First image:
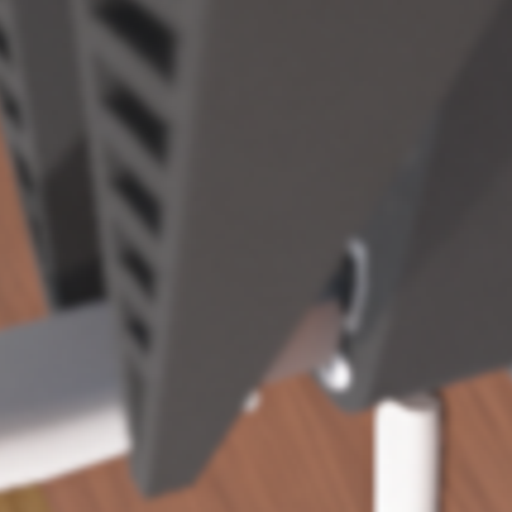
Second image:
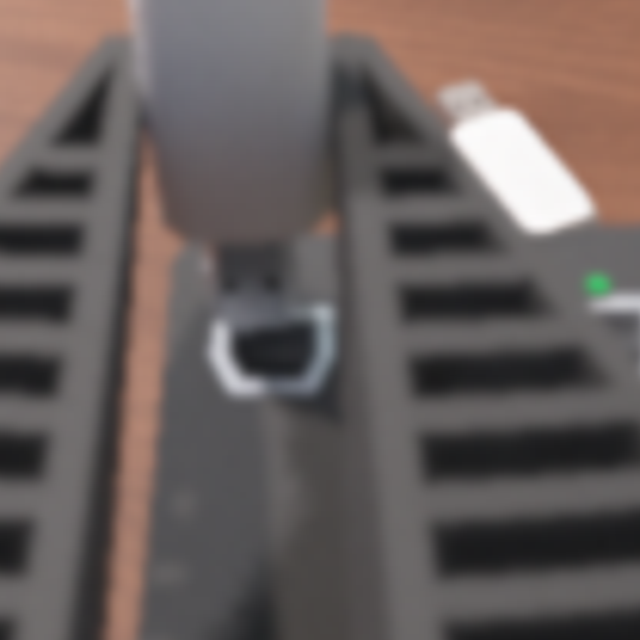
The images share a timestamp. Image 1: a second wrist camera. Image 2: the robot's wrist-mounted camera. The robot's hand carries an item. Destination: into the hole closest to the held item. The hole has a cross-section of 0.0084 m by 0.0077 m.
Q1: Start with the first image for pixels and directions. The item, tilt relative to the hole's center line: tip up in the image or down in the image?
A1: Up
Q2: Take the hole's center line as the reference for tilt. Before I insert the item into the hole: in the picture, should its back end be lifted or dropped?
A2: Lifted
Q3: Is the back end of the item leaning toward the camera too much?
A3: Yes
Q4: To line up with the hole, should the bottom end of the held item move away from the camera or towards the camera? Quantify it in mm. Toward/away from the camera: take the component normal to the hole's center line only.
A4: Towards, 1.4 mm
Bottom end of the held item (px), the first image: (320, 311)
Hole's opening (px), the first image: (335, 267)
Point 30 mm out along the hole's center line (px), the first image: (68, 327)
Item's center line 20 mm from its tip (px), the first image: (154, 362)
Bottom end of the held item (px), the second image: (254, 300)
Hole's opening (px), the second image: (272, 348)
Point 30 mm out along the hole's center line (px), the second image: (280, 90)
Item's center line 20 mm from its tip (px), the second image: (240, 133)
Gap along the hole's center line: 2.3 mm
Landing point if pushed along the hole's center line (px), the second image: (253, 316)
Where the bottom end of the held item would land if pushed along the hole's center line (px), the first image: (337, 307)
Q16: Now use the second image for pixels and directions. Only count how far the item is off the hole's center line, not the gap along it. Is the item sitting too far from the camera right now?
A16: Yes
